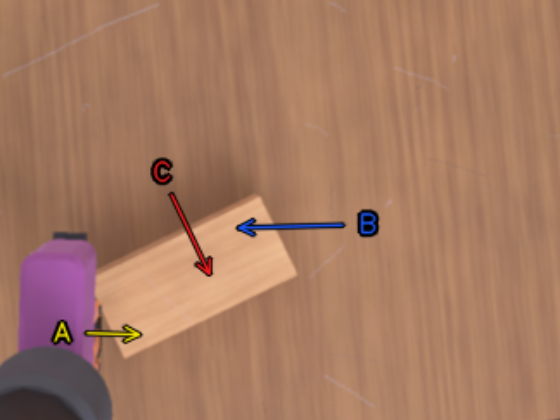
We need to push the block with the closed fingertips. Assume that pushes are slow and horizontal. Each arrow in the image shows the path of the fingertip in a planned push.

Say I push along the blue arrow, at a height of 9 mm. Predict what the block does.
It slides, and turns counterclockwise by about 10° (seen from above).
